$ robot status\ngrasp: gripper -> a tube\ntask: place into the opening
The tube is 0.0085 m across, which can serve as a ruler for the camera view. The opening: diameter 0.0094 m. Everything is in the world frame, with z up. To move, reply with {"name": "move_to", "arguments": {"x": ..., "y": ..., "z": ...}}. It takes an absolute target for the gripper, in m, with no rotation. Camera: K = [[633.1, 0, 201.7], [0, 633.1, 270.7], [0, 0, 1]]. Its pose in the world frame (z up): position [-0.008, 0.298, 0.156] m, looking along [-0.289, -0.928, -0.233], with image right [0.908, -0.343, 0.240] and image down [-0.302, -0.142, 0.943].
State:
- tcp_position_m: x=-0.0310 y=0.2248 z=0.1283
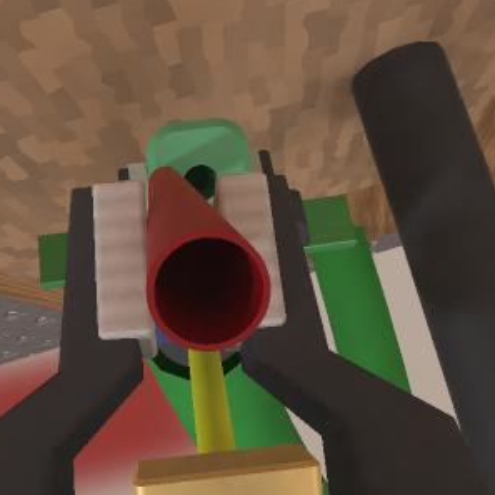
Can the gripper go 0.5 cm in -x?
{"name": "move_to", "arguments": {"x": -0.0360, "y": 0.2248, "z": 0.1283}}
